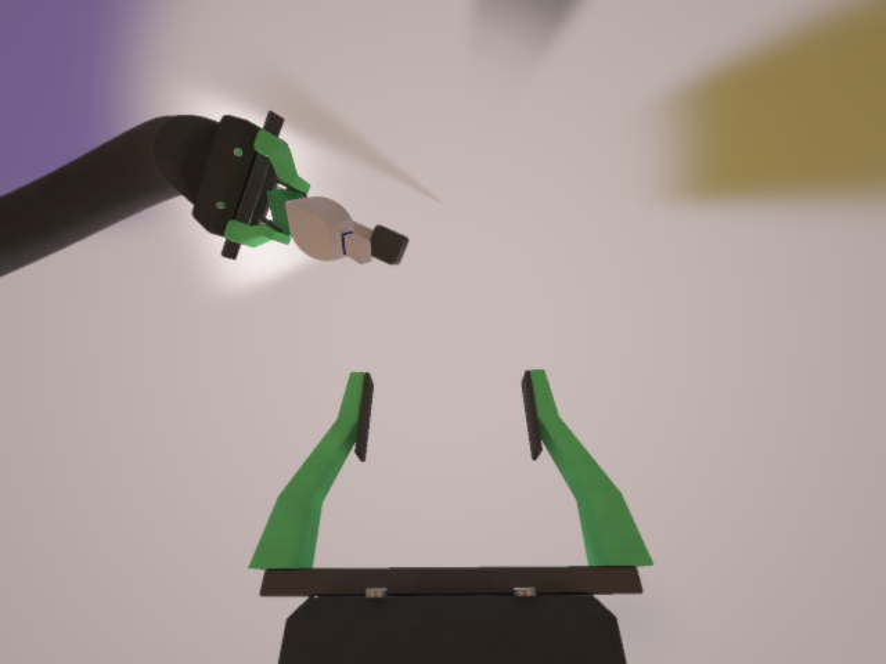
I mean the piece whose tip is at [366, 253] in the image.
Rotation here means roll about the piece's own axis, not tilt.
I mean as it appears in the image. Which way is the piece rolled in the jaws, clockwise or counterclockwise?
counterclockwise

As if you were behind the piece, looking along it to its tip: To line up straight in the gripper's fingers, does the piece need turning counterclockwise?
yes

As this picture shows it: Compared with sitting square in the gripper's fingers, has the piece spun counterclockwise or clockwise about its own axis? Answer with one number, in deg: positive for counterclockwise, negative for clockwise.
31.3

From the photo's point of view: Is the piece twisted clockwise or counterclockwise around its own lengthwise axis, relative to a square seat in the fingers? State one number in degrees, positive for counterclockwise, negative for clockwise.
31.3
